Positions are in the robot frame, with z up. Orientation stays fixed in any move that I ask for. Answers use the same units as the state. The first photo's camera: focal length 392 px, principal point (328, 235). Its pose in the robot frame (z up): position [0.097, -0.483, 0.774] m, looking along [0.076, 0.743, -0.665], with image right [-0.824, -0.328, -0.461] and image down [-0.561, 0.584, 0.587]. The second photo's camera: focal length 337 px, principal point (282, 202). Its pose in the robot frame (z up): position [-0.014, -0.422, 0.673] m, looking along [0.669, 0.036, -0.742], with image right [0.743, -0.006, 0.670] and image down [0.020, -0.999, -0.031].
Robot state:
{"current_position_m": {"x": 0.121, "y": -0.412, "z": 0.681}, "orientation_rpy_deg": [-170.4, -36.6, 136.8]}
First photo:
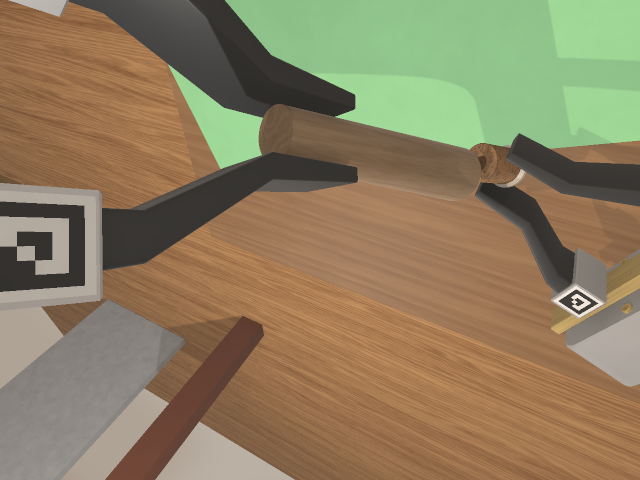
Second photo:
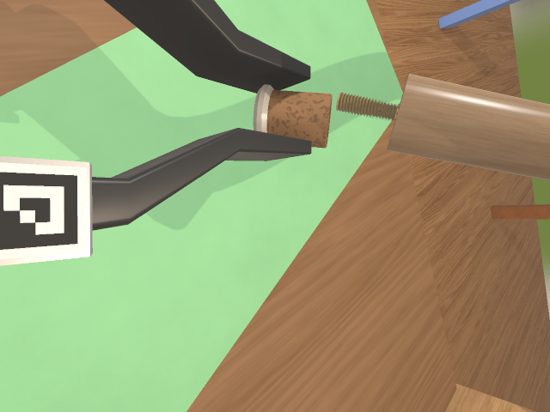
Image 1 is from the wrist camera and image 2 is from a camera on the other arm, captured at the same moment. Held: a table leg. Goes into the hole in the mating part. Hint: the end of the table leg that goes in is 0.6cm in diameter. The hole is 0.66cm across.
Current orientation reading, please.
[-170.4, -36.6, 136.8]

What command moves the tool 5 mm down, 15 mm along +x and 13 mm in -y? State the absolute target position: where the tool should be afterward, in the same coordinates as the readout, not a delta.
{"x": 0.136, "y": -0.425, "z": 0.676}
